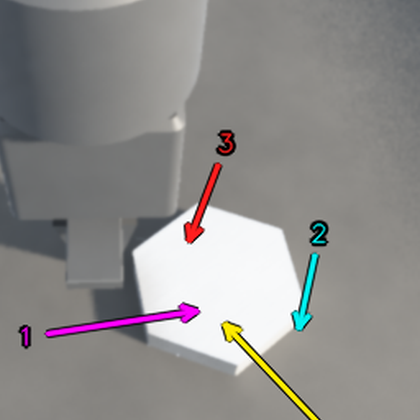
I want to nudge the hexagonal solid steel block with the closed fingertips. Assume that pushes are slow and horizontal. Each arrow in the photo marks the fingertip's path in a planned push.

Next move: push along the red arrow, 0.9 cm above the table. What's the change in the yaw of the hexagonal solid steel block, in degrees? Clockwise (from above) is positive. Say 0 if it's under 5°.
-18
